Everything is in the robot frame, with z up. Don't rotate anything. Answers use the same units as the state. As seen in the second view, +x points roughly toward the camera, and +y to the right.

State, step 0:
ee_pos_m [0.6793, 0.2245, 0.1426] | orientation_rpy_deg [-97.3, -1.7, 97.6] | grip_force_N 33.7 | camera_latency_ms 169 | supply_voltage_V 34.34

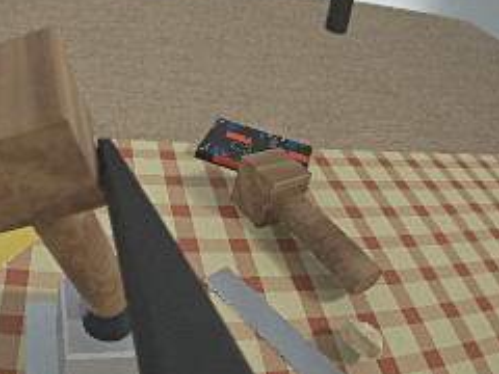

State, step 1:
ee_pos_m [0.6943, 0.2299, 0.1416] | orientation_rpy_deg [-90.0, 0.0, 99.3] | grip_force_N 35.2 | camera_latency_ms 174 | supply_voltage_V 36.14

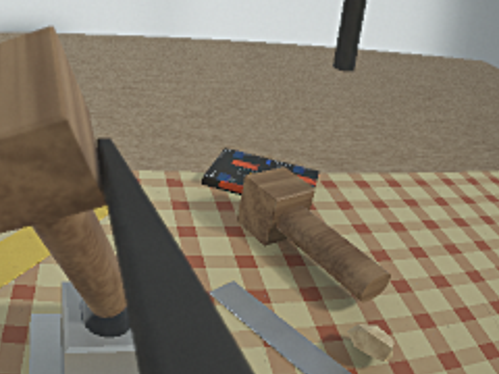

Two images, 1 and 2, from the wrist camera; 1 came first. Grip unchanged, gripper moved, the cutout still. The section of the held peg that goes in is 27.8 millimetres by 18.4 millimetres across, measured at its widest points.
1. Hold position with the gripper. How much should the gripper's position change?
[0.0000, 0.0000, 0.0000]
